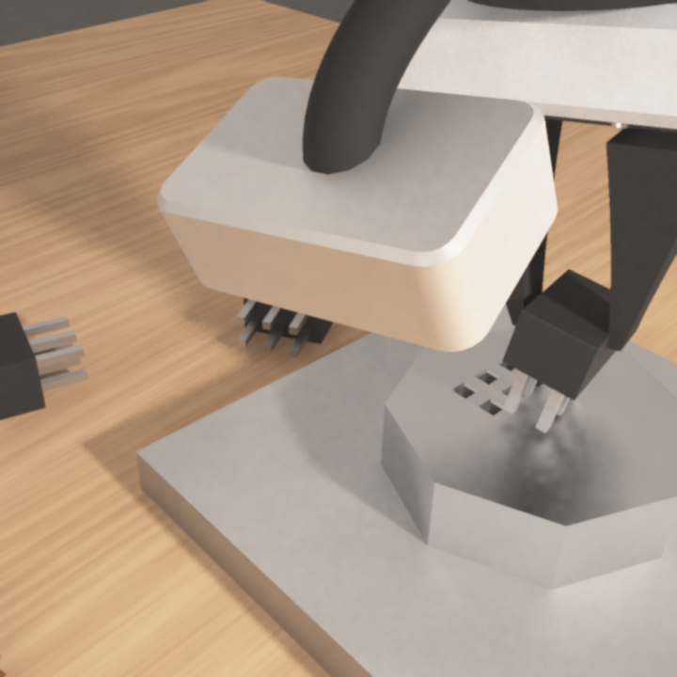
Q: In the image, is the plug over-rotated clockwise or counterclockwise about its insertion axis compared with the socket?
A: counterclockwise
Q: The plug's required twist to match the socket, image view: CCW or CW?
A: CW
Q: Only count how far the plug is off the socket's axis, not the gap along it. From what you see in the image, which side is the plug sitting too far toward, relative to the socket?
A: The right
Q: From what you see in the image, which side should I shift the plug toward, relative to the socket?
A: The left
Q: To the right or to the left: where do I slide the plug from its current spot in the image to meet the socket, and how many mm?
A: To the left, 14.1 mm
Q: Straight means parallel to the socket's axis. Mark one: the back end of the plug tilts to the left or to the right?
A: right
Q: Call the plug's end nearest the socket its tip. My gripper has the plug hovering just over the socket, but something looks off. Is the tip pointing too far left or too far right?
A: Too far left.
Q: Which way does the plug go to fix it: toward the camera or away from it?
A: Away from the camera, 8.8 mm.
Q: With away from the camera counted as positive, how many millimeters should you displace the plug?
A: 8.8 mm
